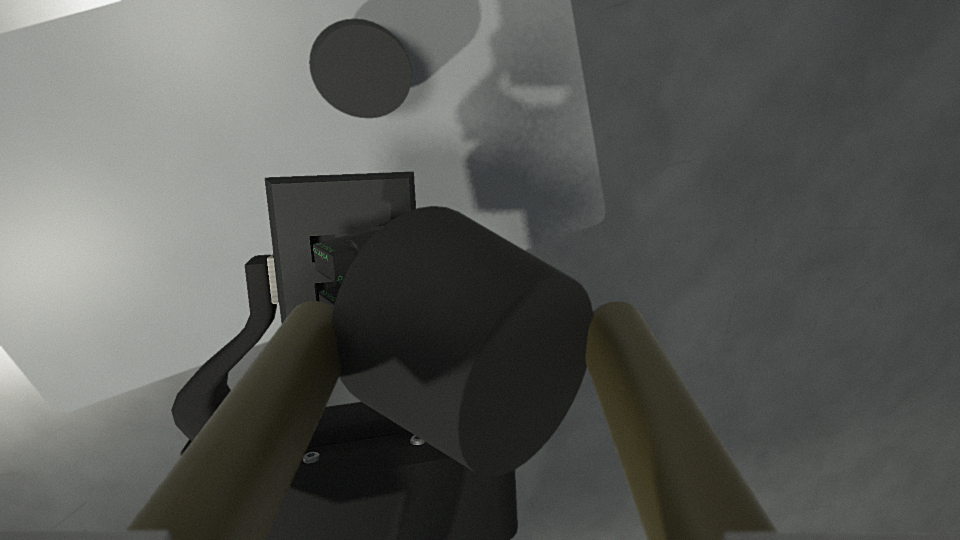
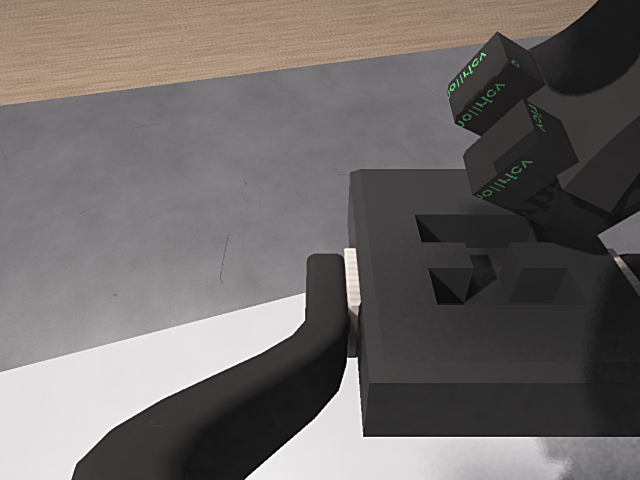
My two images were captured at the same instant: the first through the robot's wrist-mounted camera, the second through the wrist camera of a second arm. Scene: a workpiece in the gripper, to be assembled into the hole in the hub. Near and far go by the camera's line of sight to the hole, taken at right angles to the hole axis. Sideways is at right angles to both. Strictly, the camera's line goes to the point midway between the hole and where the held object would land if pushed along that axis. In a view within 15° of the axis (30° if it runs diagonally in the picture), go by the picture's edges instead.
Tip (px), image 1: [351, 269]
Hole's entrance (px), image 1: [351, 269]
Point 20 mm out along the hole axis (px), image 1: [352, 281]
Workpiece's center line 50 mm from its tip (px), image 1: [465, 338]
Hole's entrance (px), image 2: [492, 254]
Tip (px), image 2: [510, 164]
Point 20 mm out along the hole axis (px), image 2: [522, 154]
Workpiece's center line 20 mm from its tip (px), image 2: [629, 68]
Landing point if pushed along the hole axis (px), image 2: [487, 243]
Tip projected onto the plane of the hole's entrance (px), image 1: [350, 260]

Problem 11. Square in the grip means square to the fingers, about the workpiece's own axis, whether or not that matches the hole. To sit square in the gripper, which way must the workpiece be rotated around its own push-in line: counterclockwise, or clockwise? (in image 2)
It must be rotated counterclockwise, by 2 degrees.

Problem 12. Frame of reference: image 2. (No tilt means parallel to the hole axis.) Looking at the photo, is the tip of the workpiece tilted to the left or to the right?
To the left.

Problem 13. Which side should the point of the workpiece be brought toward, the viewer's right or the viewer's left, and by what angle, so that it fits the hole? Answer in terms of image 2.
The viewer's right, 32°

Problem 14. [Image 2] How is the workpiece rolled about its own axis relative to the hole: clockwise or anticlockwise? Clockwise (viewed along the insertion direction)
Anticlockwise

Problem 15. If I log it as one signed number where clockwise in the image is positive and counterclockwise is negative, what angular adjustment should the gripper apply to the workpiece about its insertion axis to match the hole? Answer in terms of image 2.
4°

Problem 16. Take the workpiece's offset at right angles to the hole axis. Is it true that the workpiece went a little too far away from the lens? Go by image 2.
Yes

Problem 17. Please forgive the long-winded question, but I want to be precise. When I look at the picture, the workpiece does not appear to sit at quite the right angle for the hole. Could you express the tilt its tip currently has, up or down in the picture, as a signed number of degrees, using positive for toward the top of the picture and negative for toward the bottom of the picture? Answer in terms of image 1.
+12°

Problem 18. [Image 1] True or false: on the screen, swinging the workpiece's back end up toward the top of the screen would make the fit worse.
False
